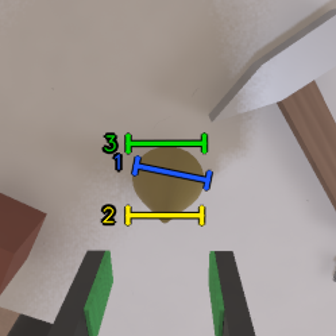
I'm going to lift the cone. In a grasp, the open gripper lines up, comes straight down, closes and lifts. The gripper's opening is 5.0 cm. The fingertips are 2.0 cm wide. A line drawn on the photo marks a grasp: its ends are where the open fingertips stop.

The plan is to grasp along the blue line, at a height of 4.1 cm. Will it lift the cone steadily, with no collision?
No.
